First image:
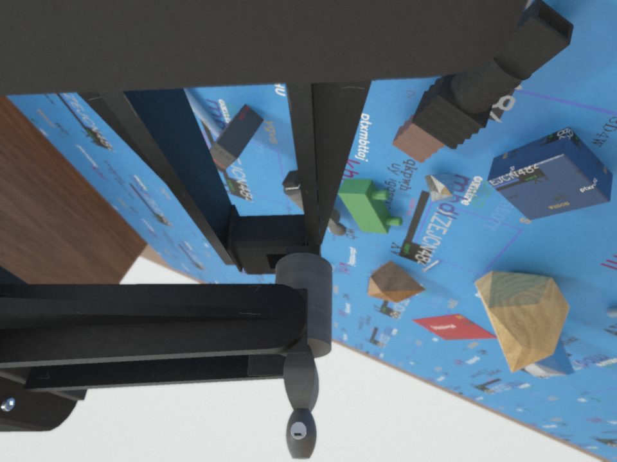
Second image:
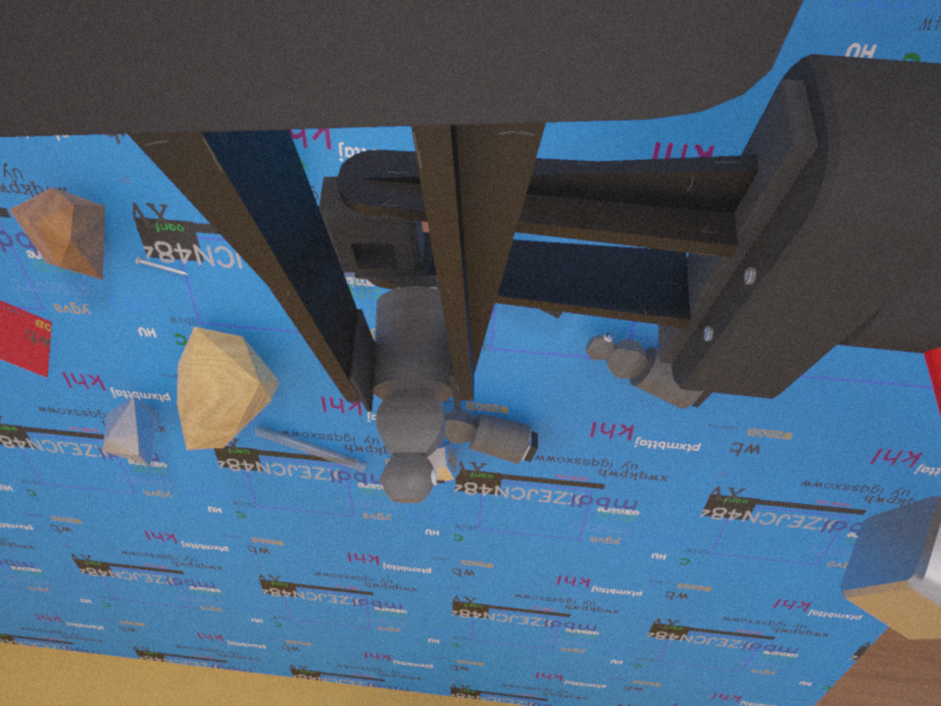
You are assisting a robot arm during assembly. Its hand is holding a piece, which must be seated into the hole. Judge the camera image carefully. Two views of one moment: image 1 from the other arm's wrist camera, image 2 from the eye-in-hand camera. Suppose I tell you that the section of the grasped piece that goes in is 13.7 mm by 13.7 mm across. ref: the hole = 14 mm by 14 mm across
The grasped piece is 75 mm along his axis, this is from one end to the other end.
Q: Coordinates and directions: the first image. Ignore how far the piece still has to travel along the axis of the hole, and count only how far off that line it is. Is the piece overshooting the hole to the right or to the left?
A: right

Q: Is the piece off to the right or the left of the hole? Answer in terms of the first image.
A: It's off to the right.

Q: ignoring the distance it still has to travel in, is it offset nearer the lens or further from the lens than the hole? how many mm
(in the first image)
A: nearer the lens, 16 mm

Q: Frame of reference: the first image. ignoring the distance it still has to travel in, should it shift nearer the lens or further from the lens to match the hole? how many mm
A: further from the lens, 16 mm

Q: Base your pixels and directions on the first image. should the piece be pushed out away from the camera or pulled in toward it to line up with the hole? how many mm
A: pushed out away from the camera, 16 mm
